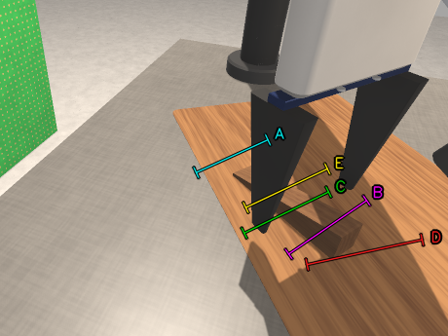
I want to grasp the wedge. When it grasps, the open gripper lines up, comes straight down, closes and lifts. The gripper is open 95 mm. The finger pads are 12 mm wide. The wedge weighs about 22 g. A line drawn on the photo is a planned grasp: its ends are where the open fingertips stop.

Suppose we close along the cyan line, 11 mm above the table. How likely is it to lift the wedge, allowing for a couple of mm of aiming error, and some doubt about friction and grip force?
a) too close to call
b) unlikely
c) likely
b
